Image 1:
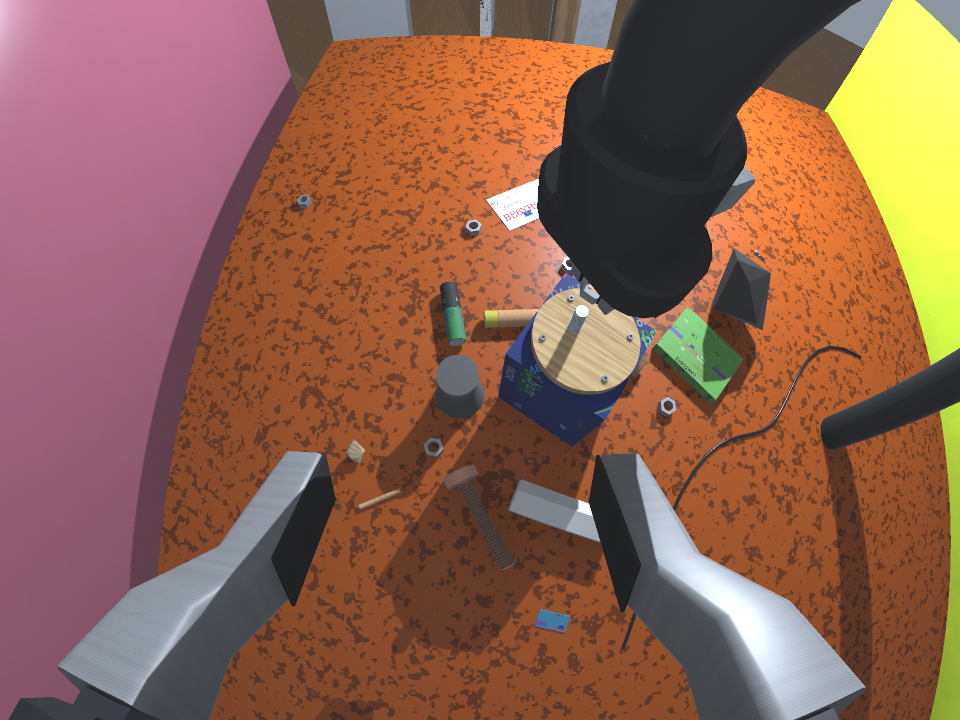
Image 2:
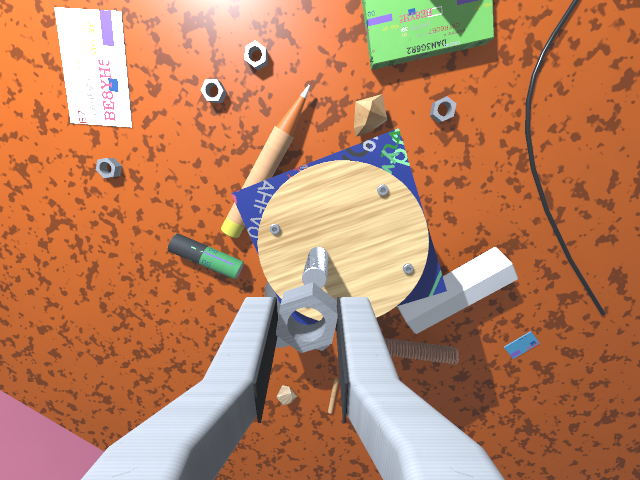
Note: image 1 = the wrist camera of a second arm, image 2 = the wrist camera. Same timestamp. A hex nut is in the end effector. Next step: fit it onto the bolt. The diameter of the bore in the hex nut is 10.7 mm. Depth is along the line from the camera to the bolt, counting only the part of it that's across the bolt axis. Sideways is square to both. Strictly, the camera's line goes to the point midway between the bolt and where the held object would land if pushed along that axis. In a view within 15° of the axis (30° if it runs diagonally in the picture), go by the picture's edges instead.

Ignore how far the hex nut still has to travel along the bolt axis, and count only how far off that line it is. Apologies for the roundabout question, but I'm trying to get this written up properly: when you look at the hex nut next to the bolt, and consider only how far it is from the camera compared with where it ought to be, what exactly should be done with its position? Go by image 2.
Move it farther from the camera
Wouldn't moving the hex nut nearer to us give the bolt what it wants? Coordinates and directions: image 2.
No
